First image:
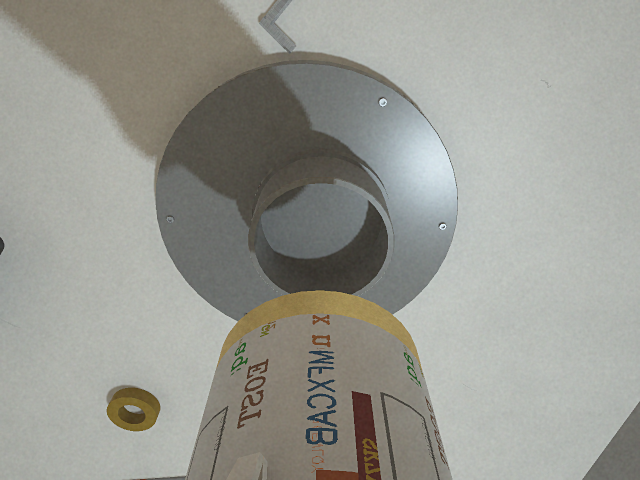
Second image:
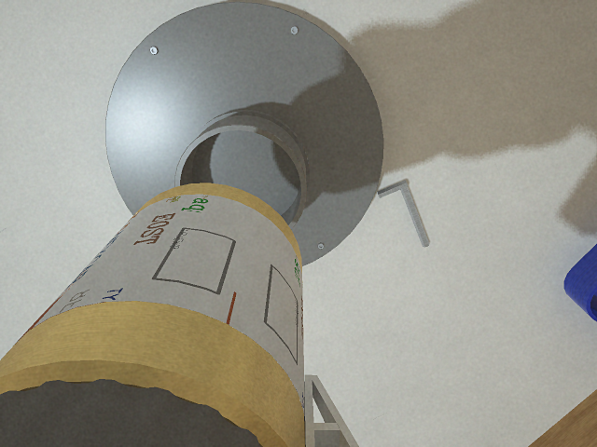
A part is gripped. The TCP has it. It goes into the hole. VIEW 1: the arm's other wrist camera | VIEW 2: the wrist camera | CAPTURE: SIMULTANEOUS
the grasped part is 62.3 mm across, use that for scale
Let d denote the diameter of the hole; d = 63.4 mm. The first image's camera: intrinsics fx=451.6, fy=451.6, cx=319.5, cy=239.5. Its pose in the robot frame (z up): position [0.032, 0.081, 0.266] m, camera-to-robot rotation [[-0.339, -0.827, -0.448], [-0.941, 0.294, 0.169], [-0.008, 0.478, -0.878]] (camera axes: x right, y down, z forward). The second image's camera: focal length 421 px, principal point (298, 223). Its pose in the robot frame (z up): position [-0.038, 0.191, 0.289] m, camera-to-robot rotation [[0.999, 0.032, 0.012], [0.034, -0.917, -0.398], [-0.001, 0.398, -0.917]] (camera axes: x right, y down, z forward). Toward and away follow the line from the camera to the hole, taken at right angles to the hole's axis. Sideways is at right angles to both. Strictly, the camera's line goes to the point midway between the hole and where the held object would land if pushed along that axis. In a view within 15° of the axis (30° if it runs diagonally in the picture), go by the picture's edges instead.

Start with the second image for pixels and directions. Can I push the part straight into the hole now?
Yes. It's lined up and straight, so guide it straight in.
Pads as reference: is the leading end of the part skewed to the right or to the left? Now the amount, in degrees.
0°
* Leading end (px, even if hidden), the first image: (319, 368)
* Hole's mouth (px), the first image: (321, 246)
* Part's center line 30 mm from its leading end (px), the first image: (318, 451)
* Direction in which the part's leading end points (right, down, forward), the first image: [0.00, -0.47, 0.88]
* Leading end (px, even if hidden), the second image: (213, 265)
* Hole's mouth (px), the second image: (240, 191)
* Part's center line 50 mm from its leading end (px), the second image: (175, 368)
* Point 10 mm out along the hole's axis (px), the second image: (238, 197)
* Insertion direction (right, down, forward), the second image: [0.00, -0.40, 0.92]
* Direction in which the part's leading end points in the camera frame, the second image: [0.00, -0.41, 0.91]
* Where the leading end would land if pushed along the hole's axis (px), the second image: (241, 191)
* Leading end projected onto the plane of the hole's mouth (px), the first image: (320, 245)
